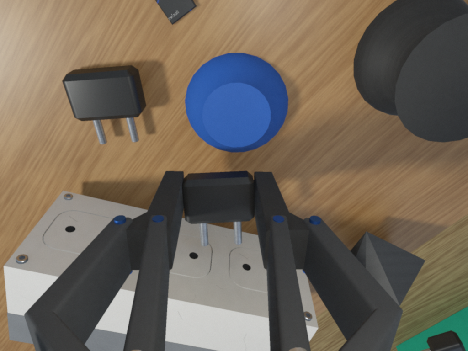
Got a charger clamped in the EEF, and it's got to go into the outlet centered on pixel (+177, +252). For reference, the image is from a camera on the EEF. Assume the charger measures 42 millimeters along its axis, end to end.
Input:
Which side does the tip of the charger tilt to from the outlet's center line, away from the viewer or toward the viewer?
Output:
toward
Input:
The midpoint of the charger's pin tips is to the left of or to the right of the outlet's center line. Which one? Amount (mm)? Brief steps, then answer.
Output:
Tip at (221, 244), outlet at (177, 252)
Gap along the axis ≈ 13.9 mm
Pushed straight in, it lands at (215, 261)
Its miss has a component of 38.7 px to the right
Scale that way ≈ 1.71 px/mm
Offset = 38.7 / 1.71 = 22.6 mm
=> 22.6 mm right
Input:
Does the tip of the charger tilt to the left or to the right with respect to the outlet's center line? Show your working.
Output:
Tip at (221, 244)
30 mm back along its center line: (218, 195)
If it were straight, that would be at (236, 202)
The difference has a component of 18.5 px to the left
At about 1.88 px/mm, that's 18.5 / 1.88 = 9.8 mm
Its rear end leans asin(9.8 / 30) = 19° that way, so its tip points to the right
=> right
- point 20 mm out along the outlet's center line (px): (184, 226)
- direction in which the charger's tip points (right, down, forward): [0.04, 0.94, 0.34]
